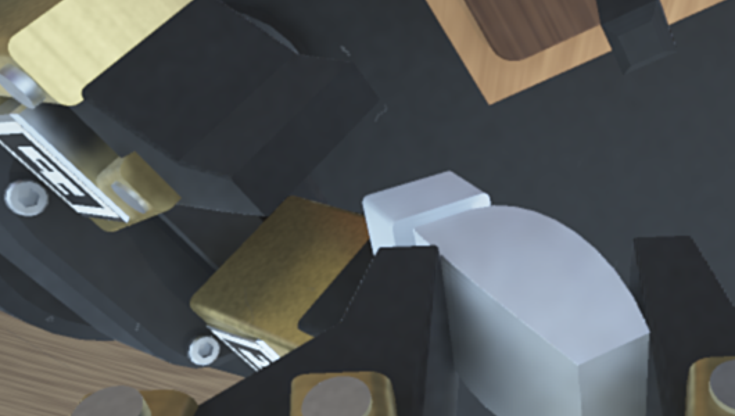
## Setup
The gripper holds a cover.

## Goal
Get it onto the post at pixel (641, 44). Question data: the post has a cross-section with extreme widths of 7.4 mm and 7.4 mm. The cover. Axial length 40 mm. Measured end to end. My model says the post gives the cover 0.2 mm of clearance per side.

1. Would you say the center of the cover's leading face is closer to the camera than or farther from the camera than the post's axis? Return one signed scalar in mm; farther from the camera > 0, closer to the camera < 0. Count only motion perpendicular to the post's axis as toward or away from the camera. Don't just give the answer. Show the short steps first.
Leading end at (416, 226), post at (641, 44)
Gap along the axis ≈ 16.4 mm
Pushed straight on, it lands at (427, 149)
Its miss has a component of 101.3 px farther from the camera
Scale that way ≈ 6.98 px/mm
Offset = 101.3 / 6.98 = 14.5 mm
Answer: 14.5
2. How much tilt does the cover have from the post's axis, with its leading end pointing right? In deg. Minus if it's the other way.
-30
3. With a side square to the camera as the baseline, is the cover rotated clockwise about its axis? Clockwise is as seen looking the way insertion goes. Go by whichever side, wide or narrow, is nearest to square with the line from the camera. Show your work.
Across its leading end, its midline runs from (370, 241) to (459, 212)
Square to the camera, that would run from (384, 264) to (447, 190)
So it's rolled about 36° clockwise
Answer: Yes
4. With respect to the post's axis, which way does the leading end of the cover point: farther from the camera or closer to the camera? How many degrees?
Farther, 15 deg
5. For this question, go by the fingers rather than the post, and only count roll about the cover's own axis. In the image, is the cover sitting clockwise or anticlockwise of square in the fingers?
anticlockwise
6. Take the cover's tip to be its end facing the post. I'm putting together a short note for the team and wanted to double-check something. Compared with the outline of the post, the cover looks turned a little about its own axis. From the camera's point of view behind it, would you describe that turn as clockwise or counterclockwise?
Clockwise
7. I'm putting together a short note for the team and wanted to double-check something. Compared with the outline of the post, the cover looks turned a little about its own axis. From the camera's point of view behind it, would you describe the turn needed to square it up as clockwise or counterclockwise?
Counterclockwise
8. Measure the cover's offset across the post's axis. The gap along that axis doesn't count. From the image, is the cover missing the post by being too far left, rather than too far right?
Yes
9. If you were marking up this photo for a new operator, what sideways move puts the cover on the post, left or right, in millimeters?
Right, 27.6 mm
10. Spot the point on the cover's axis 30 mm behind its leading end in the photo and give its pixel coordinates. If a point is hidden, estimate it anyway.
(552, 339)
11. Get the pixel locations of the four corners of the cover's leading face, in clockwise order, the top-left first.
(360, 196), (452, 168), (466, 254), (380, 284)
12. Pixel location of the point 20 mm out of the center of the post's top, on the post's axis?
(664, 131)
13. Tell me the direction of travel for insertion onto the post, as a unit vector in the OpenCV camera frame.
[-0.04, -0.67, 0.74]
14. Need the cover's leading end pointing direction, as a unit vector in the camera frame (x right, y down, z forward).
[-0.54, -0.38, 0.75]
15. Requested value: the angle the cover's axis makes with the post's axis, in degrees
34 deg
